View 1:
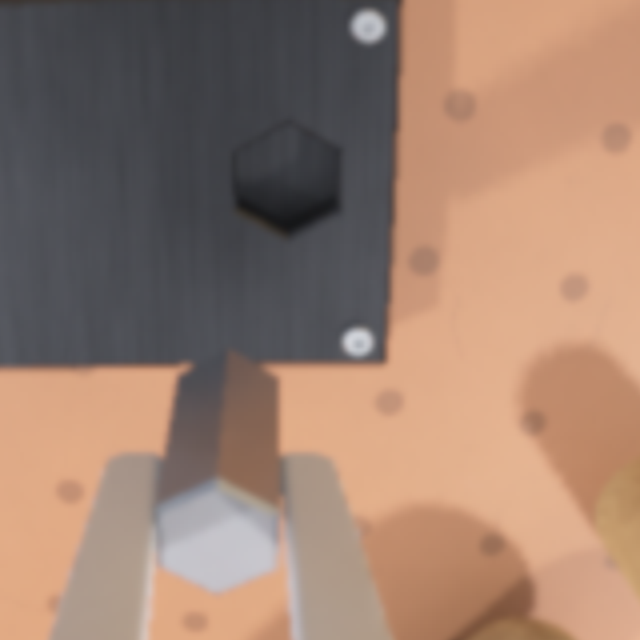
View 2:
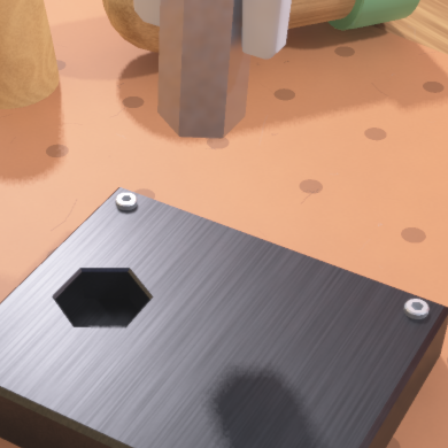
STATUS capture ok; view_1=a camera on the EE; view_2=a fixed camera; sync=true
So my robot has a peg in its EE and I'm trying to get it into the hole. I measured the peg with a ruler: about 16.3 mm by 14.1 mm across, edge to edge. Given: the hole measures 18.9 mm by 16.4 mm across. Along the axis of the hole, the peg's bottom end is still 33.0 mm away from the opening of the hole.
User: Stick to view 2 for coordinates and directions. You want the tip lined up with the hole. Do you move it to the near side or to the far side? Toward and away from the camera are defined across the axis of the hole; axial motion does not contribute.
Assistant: Near side
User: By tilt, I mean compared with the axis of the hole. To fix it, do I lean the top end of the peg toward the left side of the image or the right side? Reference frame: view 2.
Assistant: Left side
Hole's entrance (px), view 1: (288, 181)
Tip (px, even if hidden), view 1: (228, 399)
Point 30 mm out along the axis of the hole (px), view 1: (301, 247)
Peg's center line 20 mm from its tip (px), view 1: (222, 475)
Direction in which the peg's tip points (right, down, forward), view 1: [0.06, -0.53, 0.84]
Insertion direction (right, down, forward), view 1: [0.02, -0.53, 0.85]
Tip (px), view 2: (201, 117)
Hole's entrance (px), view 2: (102, 296)
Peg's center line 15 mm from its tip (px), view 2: (205, 46)
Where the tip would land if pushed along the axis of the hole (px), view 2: (199, 253)
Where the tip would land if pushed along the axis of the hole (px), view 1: (226, 305)
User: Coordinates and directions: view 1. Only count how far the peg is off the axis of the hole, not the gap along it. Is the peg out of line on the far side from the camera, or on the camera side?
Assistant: On the far side from the camera, 20.4 mm.
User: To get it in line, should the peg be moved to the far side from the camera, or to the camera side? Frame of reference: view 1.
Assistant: To the camera side, 20.4 mm.
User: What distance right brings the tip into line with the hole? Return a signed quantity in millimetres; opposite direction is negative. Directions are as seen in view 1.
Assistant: 11.7
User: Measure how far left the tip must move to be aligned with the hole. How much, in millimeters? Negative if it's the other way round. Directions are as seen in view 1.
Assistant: -11.7
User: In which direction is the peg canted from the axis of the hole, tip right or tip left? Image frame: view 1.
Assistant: Right
